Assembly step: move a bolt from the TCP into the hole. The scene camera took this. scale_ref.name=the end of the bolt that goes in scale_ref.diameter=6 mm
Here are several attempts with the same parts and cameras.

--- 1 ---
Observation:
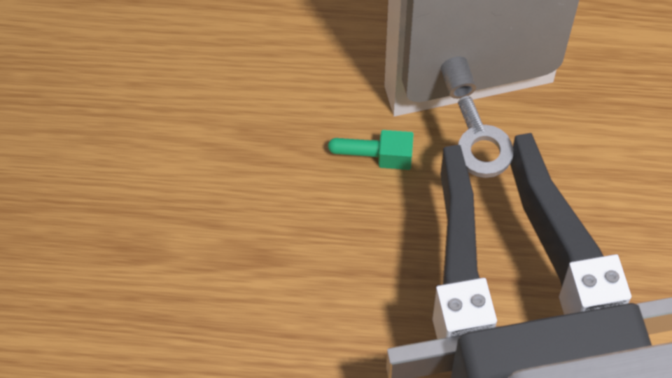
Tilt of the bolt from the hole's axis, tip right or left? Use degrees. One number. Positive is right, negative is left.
-2.8
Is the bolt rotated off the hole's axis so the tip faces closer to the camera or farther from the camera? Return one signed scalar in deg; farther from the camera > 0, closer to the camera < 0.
-2.2

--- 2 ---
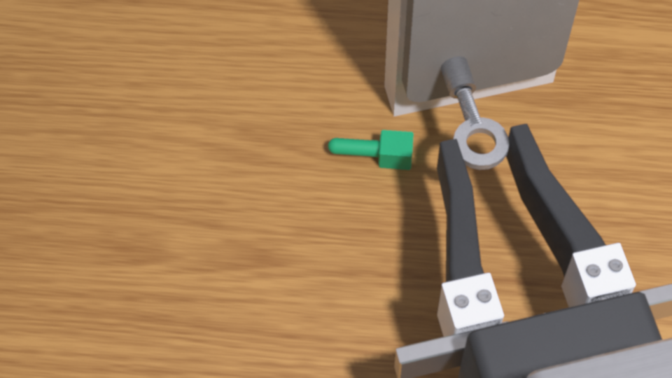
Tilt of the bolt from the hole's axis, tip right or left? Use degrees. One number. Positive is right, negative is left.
0.0
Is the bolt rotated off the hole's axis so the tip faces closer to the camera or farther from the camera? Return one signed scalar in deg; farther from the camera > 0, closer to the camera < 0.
0.0

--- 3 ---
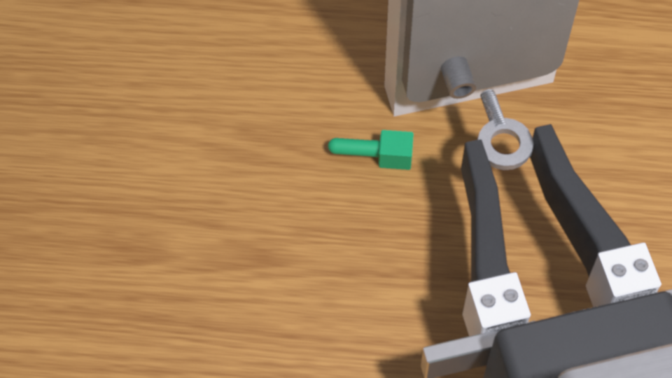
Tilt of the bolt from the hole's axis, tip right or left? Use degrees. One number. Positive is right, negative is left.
0.0
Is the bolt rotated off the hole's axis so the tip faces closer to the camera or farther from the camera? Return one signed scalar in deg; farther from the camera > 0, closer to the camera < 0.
0.0
